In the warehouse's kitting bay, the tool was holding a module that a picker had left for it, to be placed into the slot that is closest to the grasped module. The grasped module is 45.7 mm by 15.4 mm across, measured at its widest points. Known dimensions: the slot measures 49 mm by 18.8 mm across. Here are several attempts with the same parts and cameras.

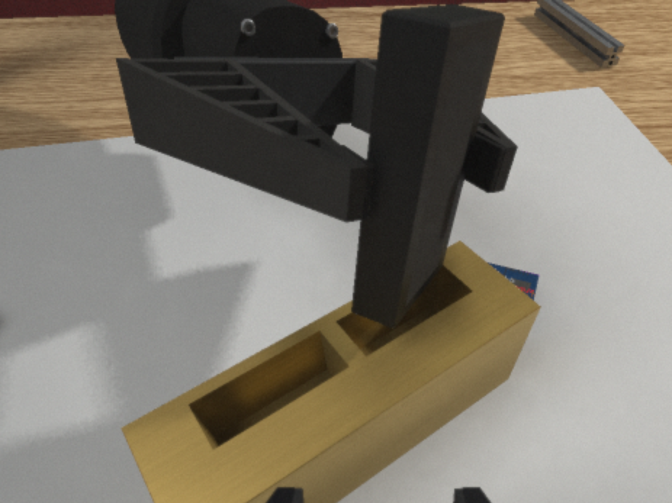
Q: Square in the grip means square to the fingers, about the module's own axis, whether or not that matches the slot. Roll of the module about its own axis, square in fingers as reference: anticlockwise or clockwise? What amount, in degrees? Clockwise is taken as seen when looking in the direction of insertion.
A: 29.0° anticlockwise
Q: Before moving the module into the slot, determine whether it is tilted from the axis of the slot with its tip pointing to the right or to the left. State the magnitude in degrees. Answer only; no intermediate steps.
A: 6.4° left
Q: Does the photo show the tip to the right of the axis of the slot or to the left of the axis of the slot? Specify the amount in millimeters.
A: 2.3 mm left
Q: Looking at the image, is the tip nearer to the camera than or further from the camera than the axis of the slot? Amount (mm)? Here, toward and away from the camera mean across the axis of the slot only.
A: 2.8 mm further
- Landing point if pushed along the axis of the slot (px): (399, 299)
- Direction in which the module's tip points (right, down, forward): [-0.12, 0.74, 0.67]

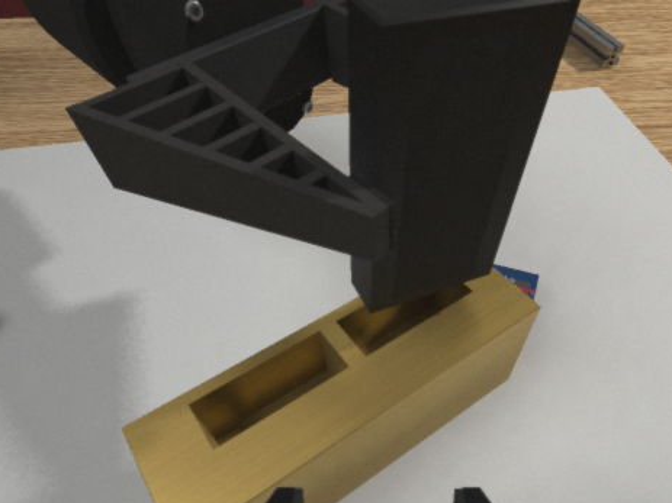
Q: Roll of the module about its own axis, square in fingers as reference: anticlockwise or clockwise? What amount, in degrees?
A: 18.5° clockwise
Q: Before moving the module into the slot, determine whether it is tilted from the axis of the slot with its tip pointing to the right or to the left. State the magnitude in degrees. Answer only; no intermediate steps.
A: 2.6° left
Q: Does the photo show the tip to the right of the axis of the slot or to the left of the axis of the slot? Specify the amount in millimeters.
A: 4.6 mm right
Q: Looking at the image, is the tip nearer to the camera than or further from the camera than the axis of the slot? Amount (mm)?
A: 1.7 mm further
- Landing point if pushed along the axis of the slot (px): (418, 303)
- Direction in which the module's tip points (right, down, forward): [-0.04, 0.59, 0.81]

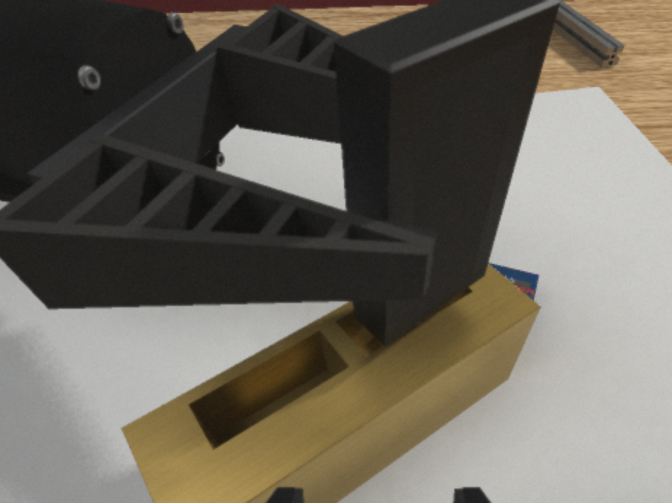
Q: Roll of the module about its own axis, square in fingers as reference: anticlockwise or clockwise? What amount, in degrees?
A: 27.7° clockwise
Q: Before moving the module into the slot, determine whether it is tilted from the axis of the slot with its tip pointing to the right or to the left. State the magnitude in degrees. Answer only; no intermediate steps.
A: 0.4° left
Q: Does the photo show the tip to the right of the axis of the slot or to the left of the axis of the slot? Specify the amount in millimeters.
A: 5.1 mm right
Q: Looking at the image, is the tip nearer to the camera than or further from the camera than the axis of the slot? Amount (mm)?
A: 5.5 mm nearer
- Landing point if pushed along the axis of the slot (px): (419, 318)
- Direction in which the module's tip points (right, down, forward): [0.00, 0.57, 0.82]
